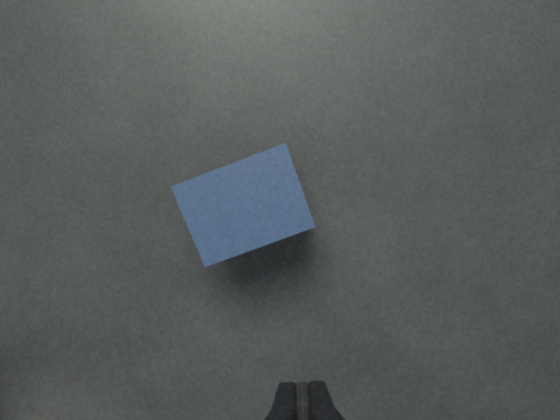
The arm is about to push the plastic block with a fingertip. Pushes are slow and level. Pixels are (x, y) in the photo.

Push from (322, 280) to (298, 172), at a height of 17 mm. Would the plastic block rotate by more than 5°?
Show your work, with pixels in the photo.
In the photo, it goes mostly up.
The center of mass is at (248, 202).
The push's line passes right of the center of mass.
Pushing up, right of the center of mass, turns it counterclockwise.
Answer: Yes
